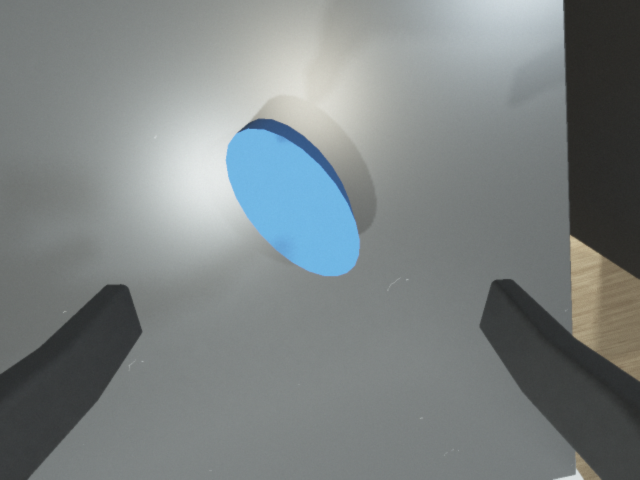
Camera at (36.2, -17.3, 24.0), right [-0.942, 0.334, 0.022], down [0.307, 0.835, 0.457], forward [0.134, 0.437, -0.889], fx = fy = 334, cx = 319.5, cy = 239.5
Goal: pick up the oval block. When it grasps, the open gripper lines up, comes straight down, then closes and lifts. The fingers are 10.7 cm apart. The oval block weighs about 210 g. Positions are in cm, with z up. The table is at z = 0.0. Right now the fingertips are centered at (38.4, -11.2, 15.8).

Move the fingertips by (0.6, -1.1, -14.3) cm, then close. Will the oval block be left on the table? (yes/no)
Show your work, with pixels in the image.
Open fingertips: (218, 164) and (377, 163)
Their height above the table: 1.5 cm
Way in: clear.
The fingers overlap it by 2.8 cm from their tips.
Width at the pads: 6.3 cm
Once gripped, the pads press on it about 15° from head-on.
Weight: about 210 g
Center of mass: (298, 198), 2.4 cm horizontally from the middle of where it's gripped
The pads can hold that.
Answer: no
